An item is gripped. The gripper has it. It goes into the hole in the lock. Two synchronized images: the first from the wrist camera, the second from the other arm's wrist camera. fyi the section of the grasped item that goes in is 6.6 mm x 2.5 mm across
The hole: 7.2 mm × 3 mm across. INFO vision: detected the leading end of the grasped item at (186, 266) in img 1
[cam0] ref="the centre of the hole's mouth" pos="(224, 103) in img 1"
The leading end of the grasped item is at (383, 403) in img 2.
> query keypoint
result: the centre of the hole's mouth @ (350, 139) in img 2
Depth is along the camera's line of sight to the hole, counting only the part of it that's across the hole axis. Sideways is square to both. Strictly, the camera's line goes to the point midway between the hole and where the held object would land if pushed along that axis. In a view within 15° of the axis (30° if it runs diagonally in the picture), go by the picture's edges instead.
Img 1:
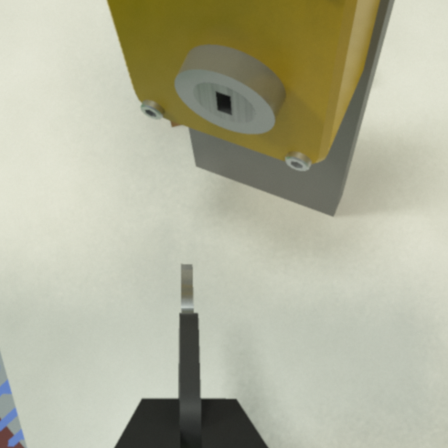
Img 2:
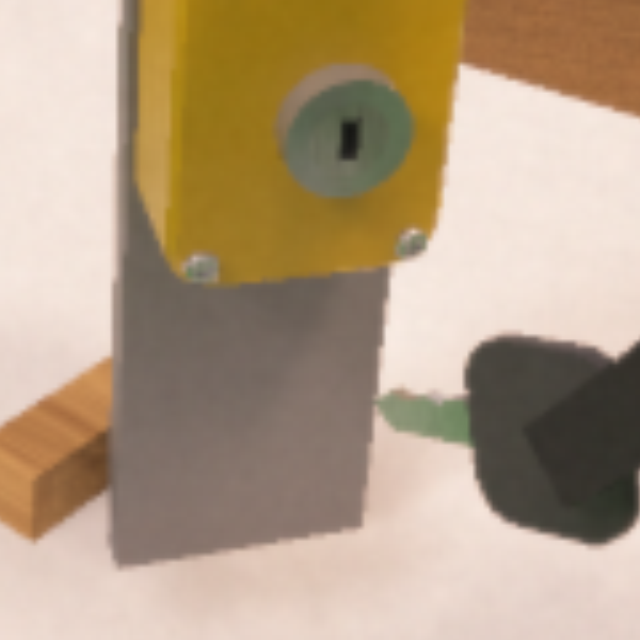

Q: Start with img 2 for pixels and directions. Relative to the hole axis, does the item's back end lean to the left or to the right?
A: Right

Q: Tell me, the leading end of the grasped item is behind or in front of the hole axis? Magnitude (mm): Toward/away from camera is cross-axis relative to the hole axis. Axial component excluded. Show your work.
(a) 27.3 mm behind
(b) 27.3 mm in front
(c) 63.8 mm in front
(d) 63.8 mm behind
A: Img 2: leading end at (383, 403), hole at (350, 139)
Img 1: leading end at (186, 266), hole at (224, 103)
Let g be the gap along the axis, d the offset away from img 2's camera, and s the offset to the right in img 2
s ≈ -15.3 mm
In img 2 it looks 35.4 mm out along the axis: 0.58 g + 0.81 d + 0.04 s = 35.4
In img 1 it looks 35.0 mm out along the axis: 0.9 g + 0.32 d - 0.31 s = 35.0
Solving: g = 23.9 mm, d = 27.3 mm
So: a

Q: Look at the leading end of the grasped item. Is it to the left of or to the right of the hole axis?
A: Left

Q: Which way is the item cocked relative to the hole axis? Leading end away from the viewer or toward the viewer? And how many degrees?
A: 9° away
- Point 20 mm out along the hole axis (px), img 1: (180, 194)
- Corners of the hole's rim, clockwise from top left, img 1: (215, 90), (230, 96), (232, 115), (217, 110)
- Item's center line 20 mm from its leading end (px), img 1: (187, 343)
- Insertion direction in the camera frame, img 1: [0.41, -0.87, 0.26]
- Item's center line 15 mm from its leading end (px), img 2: (457, 418)
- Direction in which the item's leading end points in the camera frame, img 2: [-0.69, -0.02, 0.72]
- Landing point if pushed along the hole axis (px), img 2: (333, 309)
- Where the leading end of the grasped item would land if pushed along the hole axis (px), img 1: (230, 172)
